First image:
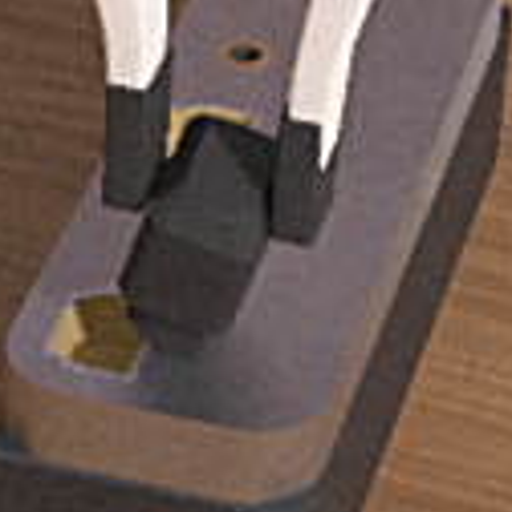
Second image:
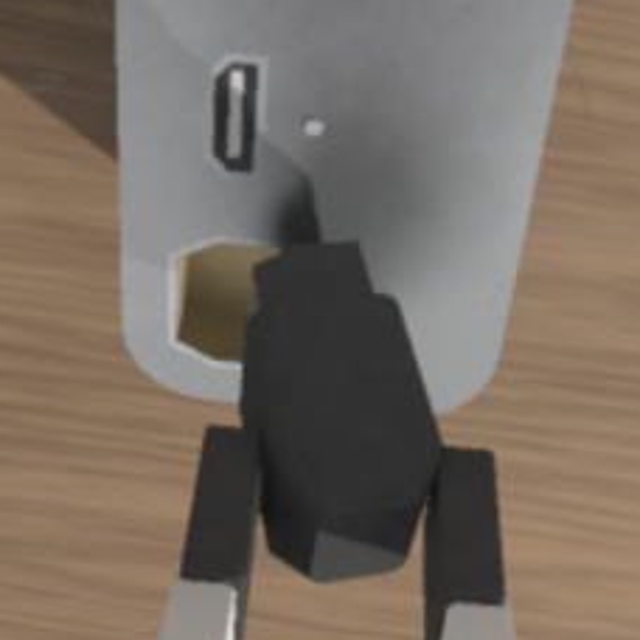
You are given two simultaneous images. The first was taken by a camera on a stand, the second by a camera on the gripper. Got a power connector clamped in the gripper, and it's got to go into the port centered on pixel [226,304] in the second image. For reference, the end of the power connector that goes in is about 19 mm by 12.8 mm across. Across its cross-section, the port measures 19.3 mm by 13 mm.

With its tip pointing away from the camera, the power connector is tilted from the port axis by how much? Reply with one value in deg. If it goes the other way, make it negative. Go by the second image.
-13

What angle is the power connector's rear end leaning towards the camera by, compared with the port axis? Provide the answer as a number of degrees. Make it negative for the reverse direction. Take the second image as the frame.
-13

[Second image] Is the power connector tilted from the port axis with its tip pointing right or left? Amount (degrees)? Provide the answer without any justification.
Left, 17°

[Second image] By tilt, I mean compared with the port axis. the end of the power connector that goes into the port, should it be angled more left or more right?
right
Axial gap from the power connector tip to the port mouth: 4.0 mm
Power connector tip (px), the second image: (299, 293)

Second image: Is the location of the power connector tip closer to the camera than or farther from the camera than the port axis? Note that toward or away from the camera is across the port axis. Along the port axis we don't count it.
Closer

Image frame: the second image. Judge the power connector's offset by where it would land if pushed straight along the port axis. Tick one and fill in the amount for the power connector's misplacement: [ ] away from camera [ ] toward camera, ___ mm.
Toward camera, 6.4 mm
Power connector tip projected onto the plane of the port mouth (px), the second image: (301, 275)
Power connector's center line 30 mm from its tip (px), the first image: (225, 186)

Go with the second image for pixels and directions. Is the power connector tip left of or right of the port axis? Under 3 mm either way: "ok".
Right

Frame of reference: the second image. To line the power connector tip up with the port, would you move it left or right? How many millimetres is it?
Left, 9.0 mm
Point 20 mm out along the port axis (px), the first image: (109, 224)
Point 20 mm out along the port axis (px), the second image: (207, 406)
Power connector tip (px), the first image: (175, 300)
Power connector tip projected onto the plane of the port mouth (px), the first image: (174, 321)
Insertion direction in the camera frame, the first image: [-0.05, 0.86, 0.51]
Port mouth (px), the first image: (104, 330)
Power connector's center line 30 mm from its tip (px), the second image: (352, 500)

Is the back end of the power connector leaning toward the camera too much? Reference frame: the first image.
Yes

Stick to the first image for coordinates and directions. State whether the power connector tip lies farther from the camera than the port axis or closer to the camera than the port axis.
Farther

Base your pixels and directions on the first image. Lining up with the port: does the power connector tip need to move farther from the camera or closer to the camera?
Closer

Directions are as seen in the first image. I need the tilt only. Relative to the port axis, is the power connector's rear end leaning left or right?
Right

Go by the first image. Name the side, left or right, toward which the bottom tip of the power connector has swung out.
left
